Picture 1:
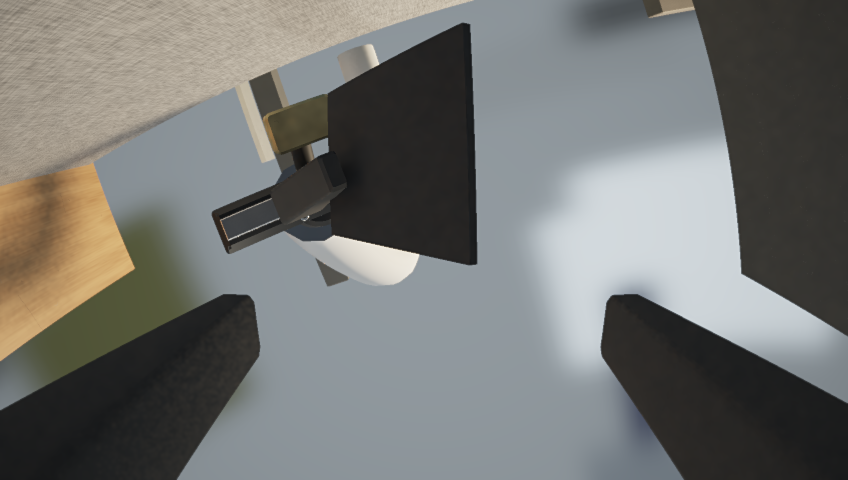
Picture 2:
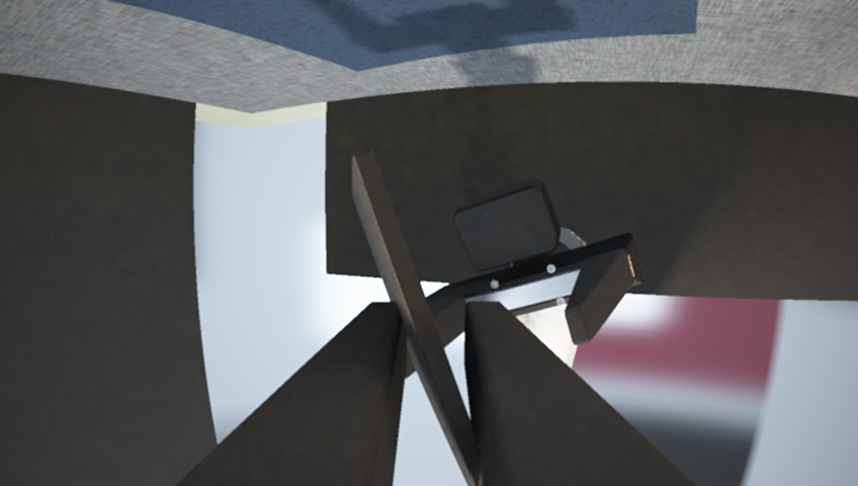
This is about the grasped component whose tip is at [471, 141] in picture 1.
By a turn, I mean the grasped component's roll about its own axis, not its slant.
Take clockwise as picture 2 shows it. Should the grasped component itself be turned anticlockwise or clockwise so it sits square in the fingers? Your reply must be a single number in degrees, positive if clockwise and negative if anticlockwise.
+19
